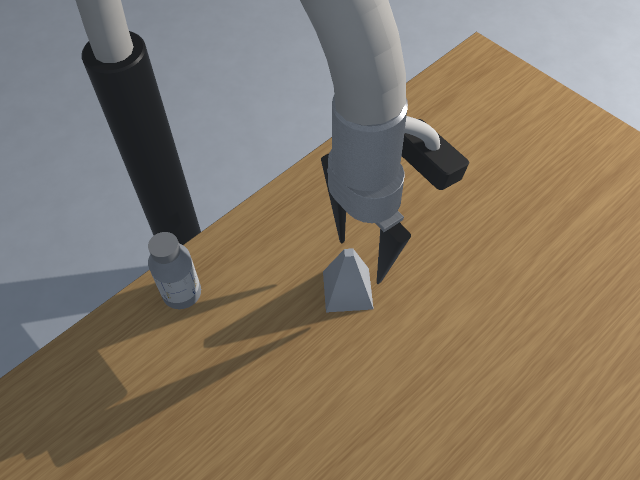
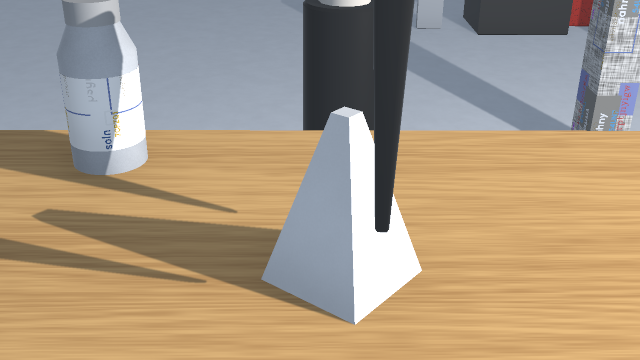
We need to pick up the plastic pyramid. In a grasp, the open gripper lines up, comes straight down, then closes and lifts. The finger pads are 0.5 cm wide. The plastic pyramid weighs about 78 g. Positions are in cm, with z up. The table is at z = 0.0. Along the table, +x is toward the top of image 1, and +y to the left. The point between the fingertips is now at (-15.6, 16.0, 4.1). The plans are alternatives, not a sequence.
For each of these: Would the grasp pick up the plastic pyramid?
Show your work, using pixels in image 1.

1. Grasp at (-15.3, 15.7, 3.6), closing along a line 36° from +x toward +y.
Open fingertips: (346, 243) and (380, 282)
Their height above the table: 3.6 cm
Way in: clear.
The fingers overlap it by 1.0 cm from their tips.
They meet a corner or a slope.
That's too steep for friction to hold.
Answer: No.

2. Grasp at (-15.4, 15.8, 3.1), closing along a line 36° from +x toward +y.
Open fingertips: (345, 246) and (379, 284)
Their height above the table: 3.1 cm
Way in: clear.
The fingers overlap it by 1.5 cm from their tips.
They meet a corner or a slope.
That's too steep for friction to hold.
Answer: No.

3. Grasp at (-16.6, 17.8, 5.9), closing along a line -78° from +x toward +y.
Open fingertips: (315, 267) and (372, 256)
Their height above the table: 5.9 cm
Way in: clear.
The fingers overlap it by 2.0 cm from their tips.
Width at the pads: 1.9 cm
Once gripped, the pads press on it about 15° from head-on.
Weight: about 78 g
Center of mass: (348, 279), 0.2 cm horizontally from the middle of where it's gripped
The pads can hold that.
Answer: Yes.

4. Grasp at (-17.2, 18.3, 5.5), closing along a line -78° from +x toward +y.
Open fingertips: (310, 274) and (367, 263)
Their height above the table: 5.5 cm
Way in: clear.
The fingers overlap it by 2.4 cm from their tips.
Width at the pads: 2.2 cm
Once gripped, the pads press on it about 20° from head-on.
Weight: about 78 g
Center of mass: (348, 279), 0.4 cm horizontally from the middle of where it's gripped
The pads can hold that.
Answer: Yes.

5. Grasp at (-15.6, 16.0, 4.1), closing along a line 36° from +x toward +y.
Open fingertips: (343, 243) and (377, 282)
Their height above the table: 4.1 cm
Way in: clear.
The fingers overlap it by 1.5 cm from their tips.
They meet a corner or a slope.
That's too steep for friction to hold.
Answer: No.

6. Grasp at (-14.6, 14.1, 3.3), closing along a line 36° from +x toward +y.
Open fingertips: (359, 239) and (394, 277)
Their height above the table: 3.3 cm
Way in: clear.
Between the pads: nothing. They close 1.2 cm to the side of it.
Answer: No.
